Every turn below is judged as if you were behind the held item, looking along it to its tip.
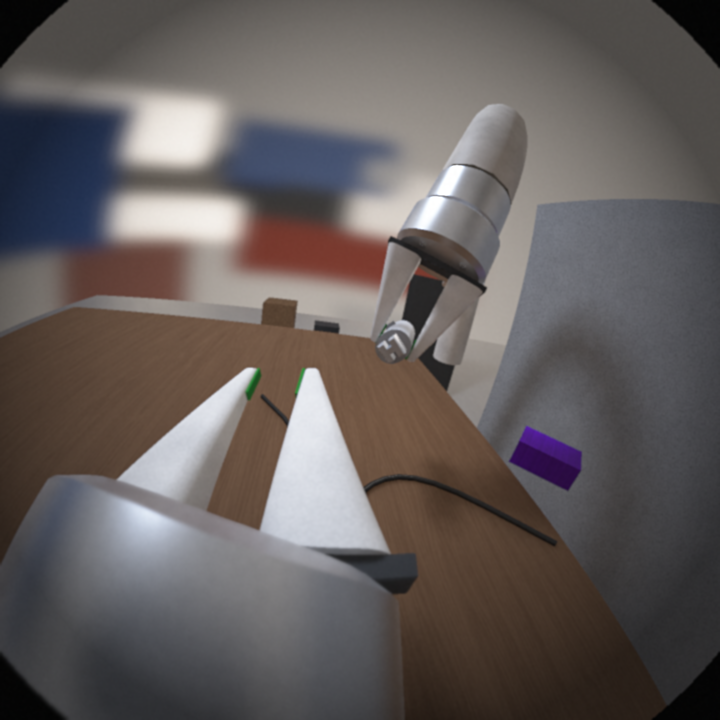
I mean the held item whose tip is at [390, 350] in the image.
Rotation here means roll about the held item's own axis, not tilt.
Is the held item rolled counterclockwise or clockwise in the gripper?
Counterclockwise
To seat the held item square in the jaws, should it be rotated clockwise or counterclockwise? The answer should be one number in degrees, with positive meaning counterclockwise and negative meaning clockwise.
-28
